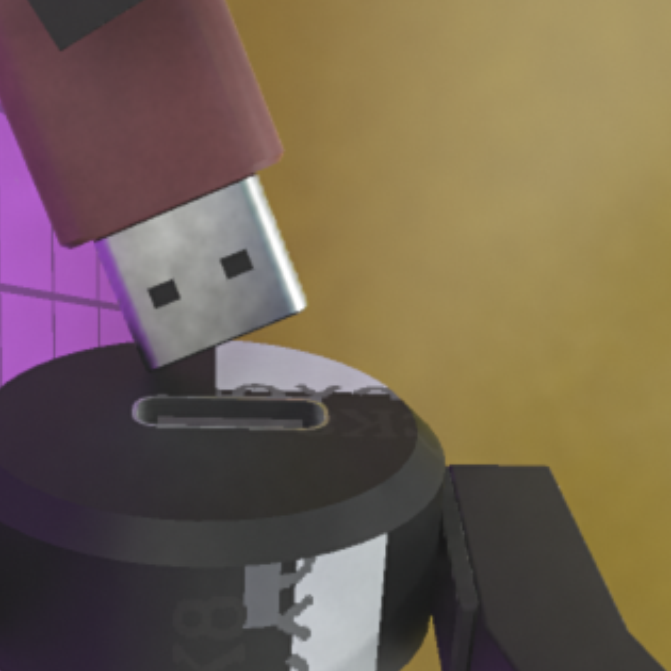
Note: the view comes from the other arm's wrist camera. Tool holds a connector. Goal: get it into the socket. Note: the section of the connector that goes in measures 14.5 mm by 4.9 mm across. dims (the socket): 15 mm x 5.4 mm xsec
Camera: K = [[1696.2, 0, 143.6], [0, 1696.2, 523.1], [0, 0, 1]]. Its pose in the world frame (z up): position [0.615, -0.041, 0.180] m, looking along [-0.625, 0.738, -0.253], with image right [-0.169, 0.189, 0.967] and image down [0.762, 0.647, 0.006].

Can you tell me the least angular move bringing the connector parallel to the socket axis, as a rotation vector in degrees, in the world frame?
[-24, 11, 11]

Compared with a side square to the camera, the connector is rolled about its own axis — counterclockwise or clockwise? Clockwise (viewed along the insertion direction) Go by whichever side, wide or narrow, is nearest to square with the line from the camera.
Clockwise

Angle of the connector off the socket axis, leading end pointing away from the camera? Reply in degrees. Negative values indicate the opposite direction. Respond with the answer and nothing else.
-16

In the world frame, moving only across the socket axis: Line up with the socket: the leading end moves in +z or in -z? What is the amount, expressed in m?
0.002 m +z

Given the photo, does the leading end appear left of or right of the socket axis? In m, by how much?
0.000 m

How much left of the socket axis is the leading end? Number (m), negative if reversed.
0.000

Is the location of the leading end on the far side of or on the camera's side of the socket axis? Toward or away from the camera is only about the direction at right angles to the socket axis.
Far side

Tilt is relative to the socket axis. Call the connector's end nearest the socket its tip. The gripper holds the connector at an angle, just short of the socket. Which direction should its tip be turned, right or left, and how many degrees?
Left, 24 degrees

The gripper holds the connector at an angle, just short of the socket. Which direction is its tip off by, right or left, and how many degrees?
Right, 24 degrees
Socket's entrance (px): (230, 412)
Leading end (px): (227, 339)
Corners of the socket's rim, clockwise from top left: (138, 397), (322, 401), (325, 429), (135, 424)
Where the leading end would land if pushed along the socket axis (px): (226, 376)
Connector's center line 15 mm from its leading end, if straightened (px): (233, 162)
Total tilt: 29°
